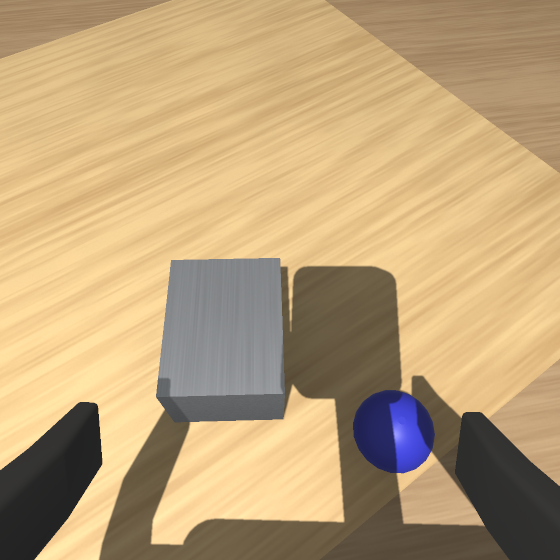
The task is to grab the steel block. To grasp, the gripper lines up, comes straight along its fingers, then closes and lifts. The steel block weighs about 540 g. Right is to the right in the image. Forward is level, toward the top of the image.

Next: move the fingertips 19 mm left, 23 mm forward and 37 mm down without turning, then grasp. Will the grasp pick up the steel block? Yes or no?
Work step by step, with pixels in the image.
Open fingertips: [93, 385] and [342, 391]
Their height above the table: 38 mm
Way in: clear.
Between the pads: nothing. They close 4 mm short of it.
Answer: No

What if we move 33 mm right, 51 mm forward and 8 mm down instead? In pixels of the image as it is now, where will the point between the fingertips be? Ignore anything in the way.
[395, 262]

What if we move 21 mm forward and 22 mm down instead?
[278, 381]

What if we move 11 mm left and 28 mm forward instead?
[233, 320]
